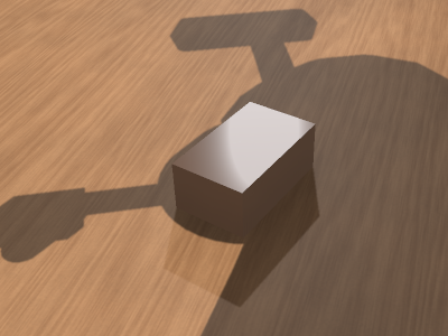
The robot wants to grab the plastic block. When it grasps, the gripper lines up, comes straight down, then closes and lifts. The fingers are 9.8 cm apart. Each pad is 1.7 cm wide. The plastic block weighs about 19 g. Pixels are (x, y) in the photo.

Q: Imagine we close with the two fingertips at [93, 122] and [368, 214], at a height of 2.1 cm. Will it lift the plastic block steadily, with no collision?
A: No
